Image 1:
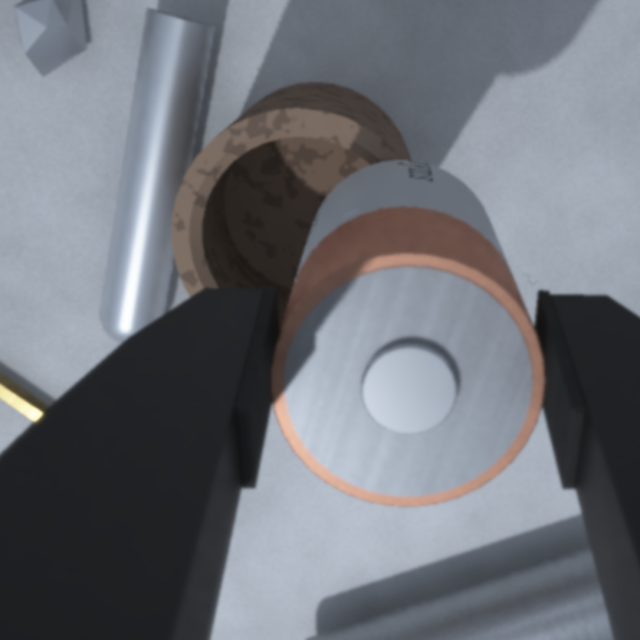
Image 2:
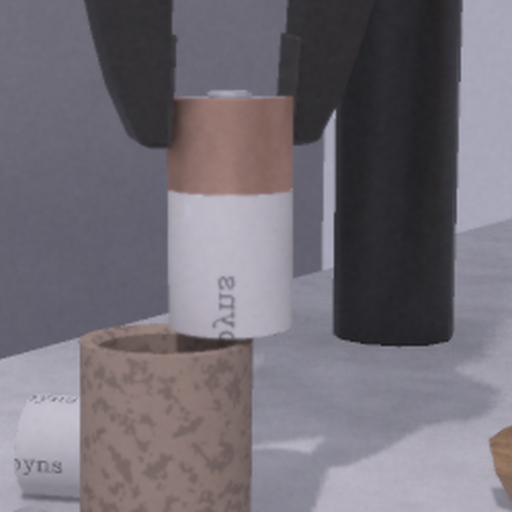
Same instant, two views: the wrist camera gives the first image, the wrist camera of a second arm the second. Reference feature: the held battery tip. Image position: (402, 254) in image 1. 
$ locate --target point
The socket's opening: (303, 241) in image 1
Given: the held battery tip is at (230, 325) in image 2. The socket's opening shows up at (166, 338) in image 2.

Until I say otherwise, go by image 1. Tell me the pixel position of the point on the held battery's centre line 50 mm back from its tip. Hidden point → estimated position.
(407, 354)
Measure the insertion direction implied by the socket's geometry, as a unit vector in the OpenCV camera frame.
[-0.09, -0.36, 0.93]
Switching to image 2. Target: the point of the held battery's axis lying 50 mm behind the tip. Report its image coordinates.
(230, 139)
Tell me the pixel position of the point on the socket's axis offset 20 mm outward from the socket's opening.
(167, 263)
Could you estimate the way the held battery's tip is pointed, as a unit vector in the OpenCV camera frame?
[0.00, 0.99, 0.13]
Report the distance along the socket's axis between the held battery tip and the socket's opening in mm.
2.6 mm
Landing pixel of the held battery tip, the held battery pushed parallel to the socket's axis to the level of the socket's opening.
(230, 335)
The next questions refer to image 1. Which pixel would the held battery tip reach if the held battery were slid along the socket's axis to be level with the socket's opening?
(402, 250)
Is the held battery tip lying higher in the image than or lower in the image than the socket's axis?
Lower
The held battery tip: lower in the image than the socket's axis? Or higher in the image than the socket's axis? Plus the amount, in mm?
Lower, 2.0 mm
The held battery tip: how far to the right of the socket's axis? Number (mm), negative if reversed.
17.5
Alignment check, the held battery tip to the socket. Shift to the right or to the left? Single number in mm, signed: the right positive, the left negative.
-17.5
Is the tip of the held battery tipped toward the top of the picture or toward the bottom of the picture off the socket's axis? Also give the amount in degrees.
Up, 2°
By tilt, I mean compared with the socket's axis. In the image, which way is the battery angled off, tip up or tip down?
Tip up
